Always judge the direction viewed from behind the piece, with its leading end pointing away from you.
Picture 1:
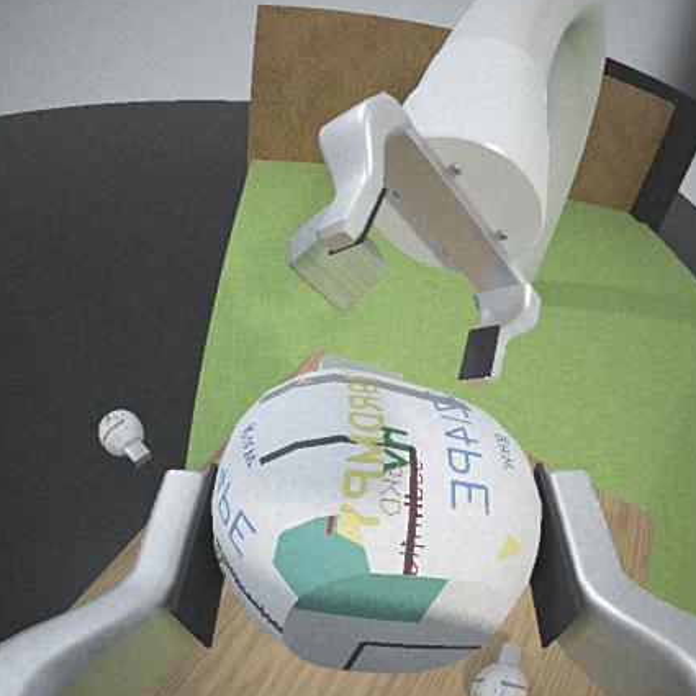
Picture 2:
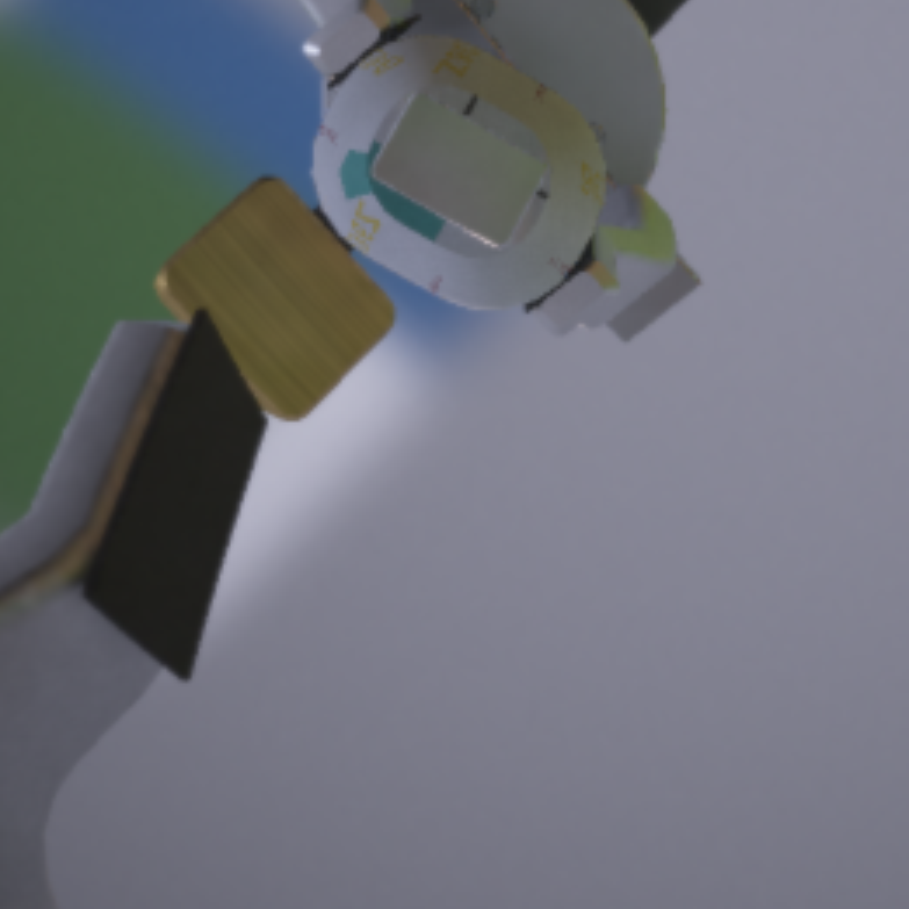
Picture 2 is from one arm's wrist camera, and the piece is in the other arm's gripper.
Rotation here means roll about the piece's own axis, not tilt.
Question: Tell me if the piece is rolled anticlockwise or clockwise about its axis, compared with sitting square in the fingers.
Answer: clockwise
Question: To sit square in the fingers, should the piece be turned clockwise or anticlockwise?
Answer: anticlockwise
